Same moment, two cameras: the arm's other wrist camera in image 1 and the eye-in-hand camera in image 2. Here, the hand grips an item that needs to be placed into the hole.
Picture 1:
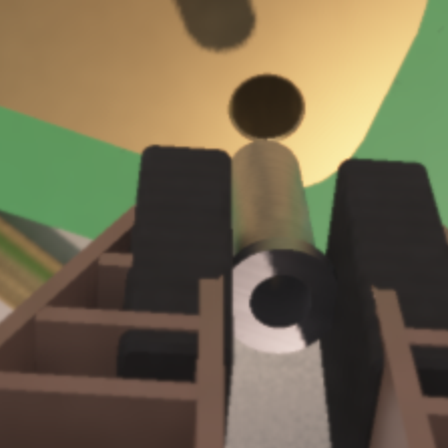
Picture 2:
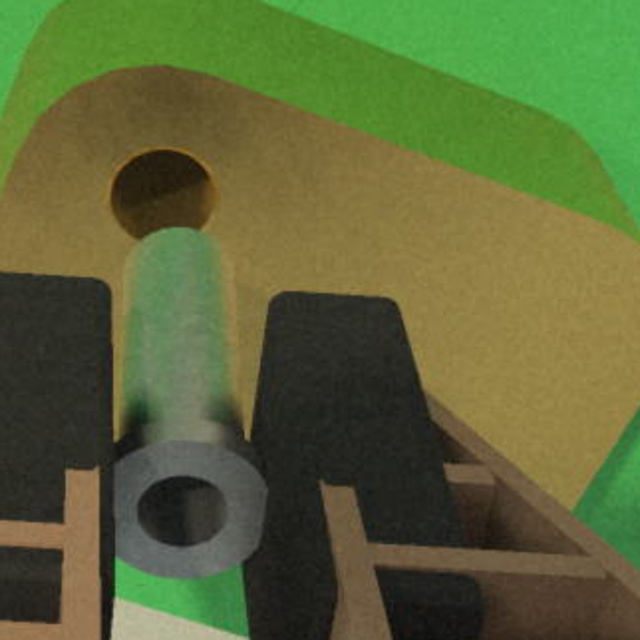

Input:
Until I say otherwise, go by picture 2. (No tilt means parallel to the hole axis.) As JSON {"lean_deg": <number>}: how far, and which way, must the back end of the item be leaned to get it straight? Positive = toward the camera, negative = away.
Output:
{"lean_deg": 4}

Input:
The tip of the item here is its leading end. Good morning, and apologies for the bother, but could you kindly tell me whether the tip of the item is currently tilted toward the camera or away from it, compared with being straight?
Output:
Toward

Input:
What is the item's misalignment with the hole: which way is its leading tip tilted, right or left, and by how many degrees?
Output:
Right, 2 degrees

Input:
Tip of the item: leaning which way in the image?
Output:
Right

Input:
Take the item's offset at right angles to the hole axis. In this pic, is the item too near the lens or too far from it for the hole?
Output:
Too near

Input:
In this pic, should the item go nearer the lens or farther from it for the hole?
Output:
Farther

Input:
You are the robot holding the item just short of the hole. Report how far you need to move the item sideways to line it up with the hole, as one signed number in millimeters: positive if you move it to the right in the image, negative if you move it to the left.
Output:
-1 mm
